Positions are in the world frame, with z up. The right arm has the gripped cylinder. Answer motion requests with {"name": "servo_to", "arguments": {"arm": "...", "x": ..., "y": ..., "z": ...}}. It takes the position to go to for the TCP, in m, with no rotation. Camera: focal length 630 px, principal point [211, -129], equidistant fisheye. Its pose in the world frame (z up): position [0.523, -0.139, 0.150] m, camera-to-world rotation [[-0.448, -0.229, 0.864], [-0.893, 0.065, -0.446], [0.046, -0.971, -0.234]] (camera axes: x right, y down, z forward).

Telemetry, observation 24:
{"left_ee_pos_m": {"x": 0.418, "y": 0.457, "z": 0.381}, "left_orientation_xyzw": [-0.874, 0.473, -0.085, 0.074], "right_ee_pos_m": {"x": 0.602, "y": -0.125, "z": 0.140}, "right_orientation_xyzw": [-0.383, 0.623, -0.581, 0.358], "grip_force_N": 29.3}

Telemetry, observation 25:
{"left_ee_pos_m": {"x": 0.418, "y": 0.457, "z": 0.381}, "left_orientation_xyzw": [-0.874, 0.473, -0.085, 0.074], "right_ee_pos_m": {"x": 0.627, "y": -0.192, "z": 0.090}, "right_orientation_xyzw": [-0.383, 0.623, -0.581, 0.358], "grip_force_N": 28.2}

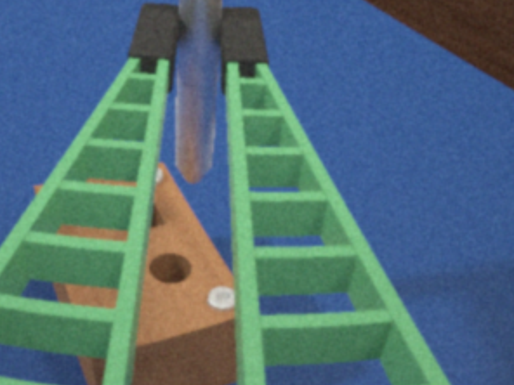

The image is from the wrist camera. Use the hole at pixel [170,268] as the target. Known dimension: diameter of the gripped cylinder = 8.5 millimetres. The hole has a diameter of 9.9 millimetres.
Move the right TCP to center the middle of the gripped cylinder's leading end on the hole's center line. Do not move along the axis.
{"name": "servo_to", "arguments": {"arm": "right", "x": 0.616, "y": -0.182, "z": 0.090}}
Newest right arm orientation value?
[-0.383, 0.623, -0.581, 0.358]
